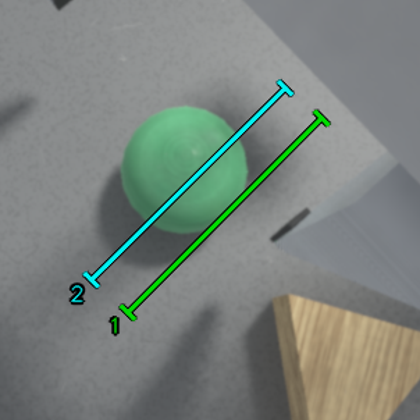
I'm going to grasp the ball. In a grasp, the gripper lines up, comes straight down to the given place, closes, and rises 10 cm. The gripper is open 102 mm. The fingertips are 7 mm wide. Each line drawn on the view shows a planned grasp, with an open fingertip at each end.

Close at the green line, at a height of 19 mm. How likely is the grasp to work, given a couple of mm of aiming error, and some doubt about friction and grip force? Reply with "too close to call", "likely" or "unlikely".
unlikely
